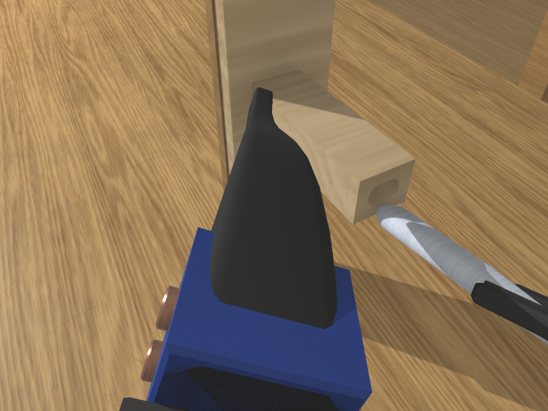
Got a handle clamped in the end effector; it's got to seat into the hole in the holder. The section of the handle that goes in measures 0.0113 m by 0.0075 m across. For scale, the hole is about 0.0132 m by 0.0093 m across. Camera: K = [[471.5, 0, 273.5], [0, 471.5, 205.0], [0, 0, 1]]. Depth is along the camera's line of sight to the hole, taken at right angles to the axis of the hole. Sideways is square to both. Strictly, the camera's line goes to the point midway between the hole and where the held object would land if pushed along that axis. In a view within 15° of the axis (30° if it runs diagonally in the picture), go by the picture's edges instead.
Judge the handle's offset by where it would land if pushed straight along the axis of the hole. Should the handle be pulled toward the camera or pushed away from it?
pulled
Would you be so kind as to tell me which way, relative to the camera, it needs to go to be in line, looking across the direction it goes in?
Toward the camera
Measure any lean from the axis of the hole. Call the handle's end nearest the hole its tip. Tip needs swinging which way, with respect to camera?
Toward the camera.
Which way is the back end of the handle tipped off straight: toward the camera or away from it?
The back end is tipped toward the camera.
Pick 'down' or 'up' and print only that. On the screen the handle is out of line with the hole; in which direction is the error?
down
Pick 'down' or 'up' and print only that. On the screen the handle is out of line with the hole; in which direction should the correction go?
up
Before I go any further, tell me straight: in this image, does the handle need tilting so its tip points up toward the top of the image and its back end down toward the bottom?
Yes
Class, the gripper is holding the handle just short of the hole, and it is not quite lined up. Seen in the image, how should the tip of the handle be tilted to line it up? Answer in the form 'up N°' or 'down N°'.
up 6°
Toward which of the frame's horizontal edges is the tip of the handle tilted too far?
Toward the bottom edge
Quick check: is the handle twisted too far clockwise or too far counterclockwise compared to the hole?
clockwise
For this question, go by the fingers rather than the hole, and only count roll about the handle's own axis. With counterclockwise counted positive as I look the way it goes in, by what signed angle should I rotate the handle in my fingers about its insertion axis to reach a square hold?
-16°
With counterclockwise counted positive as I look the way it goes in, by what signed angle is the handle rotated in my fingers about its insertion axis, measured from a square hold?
16°
